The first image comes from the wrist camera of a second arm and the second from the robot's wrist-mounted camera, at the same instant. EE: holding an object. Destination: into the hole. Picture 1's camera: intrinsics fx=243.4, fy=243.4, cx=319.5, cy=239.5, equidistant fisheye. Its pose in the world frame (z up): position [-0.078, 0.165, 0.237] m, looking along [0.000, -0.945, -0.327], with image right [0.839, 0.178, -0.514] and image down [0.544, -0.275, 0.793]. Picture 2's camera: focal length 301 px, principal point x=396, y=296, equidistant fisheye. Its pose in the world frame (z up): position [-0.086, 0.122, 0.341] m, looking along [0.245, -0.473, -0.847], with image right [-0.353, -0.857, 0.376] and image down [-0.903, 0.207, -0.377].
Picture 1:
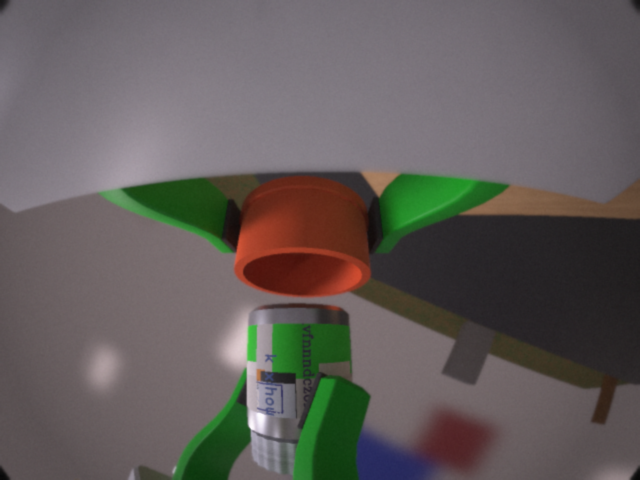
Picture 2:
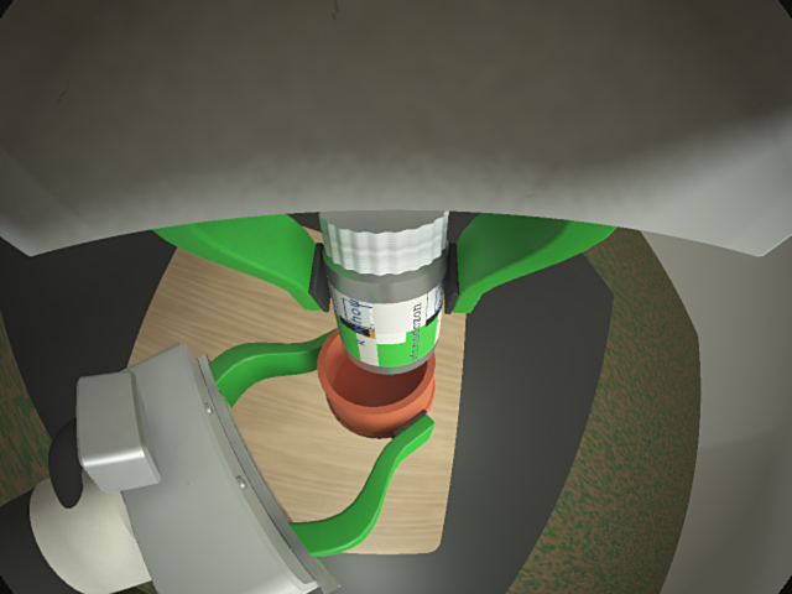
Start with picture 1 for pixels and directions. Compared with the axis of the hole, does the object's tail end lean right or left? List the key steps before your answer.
Leading end at x=298, y=311
30 mm back along its center line: x=299, y=389
If it were straight, that would be at x=297, y=390
The difference has a component of 2.5 px right
At about 2.78 px/mm, that's 2.5 / 2.78 = 0.9 mm
Its tail end leans asin(0.9 / 30) = 2° that way, so its leading end points left
So: Right
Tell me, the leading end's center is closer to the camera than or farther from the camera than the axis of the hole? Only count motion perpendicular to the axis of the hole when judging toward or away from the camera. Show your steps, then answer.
Picture 1: leading end at x=298, y=311, hole at x=302, y=278
Picture 2: leading end at x=389, y=336, hole at x=375, y=359
Let g be the gap along the axis, d the offset away from picture 1's camera, and s the offset to the right in picture 1
s ≈ -0.9 mm
In picture 1 it looks 12.8 mm out along the axis: 0.94 g + 0.34 d = 12.8
In picture 2 it looks 7.1 mm across the axis (right is positive): 0.91 d - 0.42 s = 7.1
Solving: g = 10.9 mm, d = 7.4 mm
So: Farther
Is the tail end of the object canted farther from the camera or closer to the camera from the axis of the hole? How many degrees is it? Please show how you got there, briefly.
If it were straight, the object would be seen about 78° from end-on
It's seen about 80° from end-on
Its tail end leans 80 - 78 = 2° farther from the camera, so its leading end points closer to the camera
So: 2 deg farther
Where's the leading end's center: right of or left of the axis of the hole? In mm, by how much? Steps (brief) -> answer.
Leading end at x=298, y=311, hole at x=302, y=278
Gap along the axis ≈ 11.0 mm
Pushed straight in, it lands at x=299, y=285
Its miss has a component of 2.3 px left
Scale that way ≈ 2.61 px/mm
Offset = 2.3 / 2.61 = 0.9 mm
So: 0.9 mm left
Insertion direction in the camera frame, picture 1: [0.00, -0.87, 0.49]
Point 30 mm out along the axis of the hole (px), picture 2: x=367, y=312
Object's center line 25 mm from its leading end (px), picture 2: x=387, y=289
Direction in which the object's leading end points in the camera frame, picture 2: [0.02, 0.74, 0.67]
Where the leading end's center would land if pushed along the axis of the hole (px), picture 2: x=391, y=352
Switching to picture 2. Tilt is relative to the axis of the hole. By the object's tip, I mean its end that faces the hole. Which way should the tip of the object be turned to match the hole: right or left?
Right
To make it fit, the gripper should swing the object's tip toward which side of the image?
Right
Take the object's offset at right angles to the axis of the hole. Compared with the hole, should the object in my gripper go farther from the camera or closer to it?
It should go closer to the camera.
